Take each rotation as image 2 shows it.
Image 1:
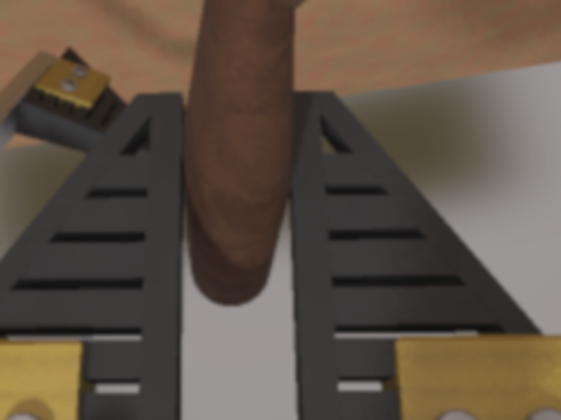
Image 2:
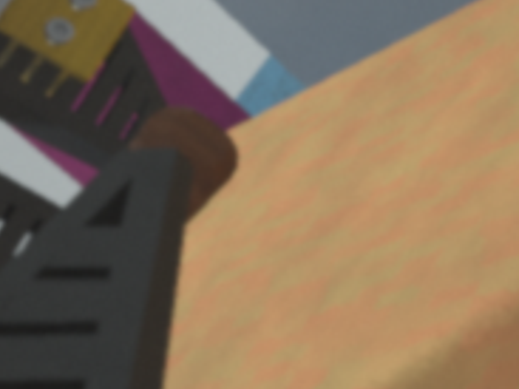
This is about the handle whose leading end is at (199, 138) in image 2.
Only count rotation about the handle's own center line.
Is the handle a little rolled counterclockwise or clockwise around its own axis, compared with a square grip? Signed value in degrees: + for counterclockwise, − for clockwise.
-9
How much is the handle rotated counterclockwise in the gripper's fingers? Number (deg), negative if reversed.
-9
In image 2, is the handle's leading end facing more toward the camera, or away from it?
Toward
